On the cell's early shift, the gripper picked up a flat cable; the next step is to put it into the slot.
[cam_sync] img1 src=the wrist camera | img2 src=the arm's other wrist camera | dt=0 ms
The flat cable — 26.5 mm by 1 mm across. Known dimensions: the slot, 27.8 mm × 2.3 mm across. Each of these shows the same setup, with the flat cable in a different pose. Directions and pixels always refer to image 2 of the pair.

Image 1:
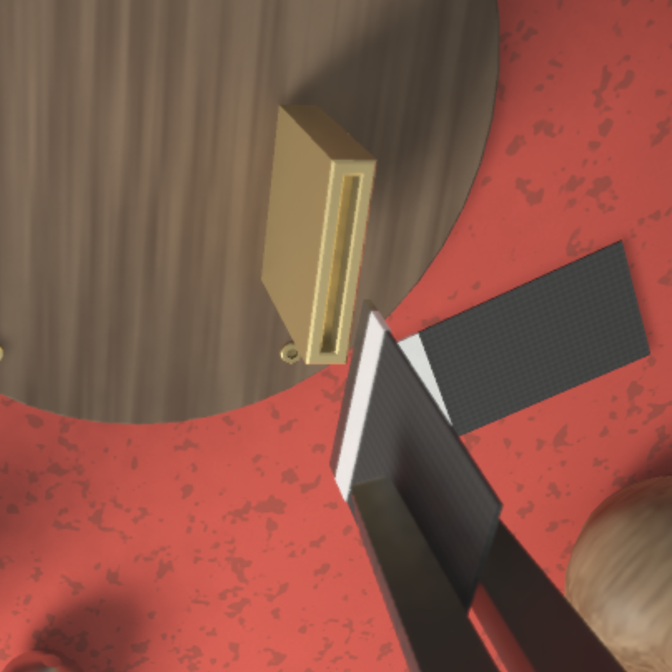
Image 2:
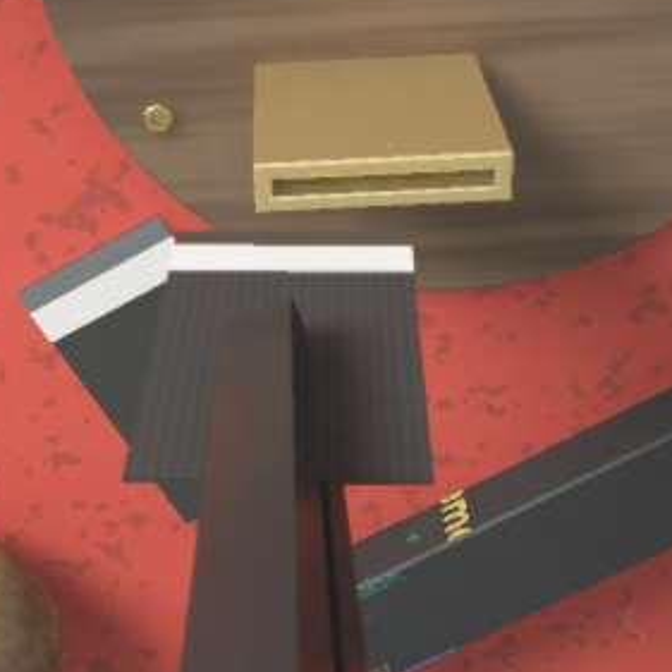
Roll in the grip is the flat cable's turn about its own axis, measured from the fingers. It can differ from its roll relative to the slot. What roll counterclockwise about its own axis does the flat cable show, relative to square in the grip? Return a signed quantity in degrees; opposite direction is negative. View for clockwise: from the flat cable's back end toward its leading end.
-20
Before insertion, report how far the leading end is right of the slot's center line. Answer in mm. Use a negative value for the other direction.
-11.3
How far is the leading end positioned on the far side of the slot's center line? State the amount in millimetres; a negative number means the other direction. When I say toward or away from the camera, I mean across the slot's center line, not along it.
-2.2

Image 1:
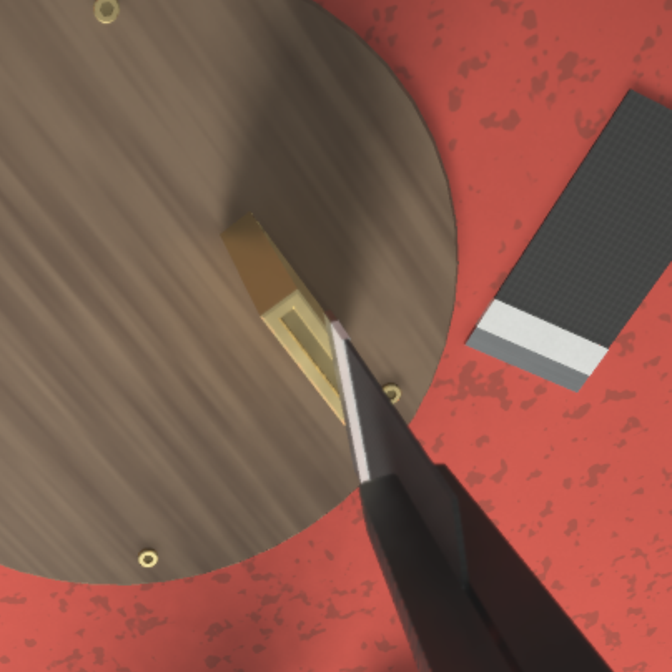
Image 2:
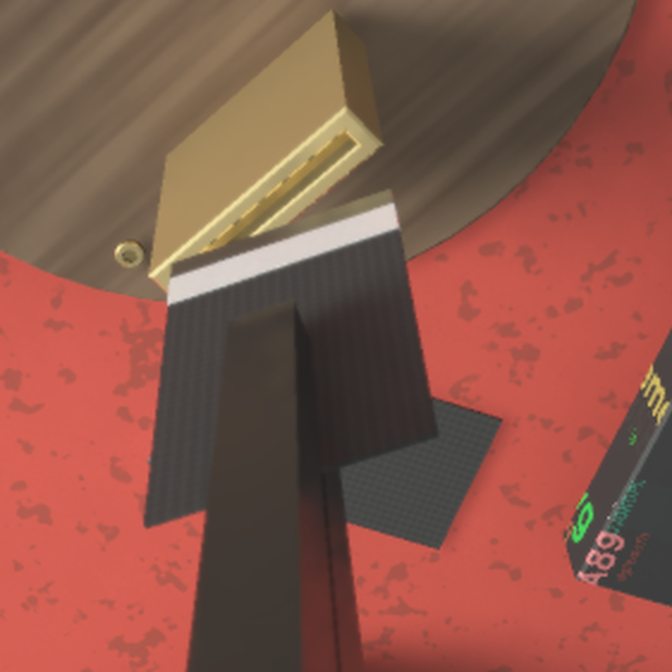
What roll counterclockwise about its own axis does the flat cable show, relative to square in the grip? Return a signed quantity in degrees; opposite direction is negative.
0
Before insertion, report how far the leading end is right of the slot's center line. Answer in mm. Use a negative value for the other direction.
2.0
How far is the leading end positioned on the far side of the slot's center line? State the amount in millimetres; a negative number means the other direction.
-1.8
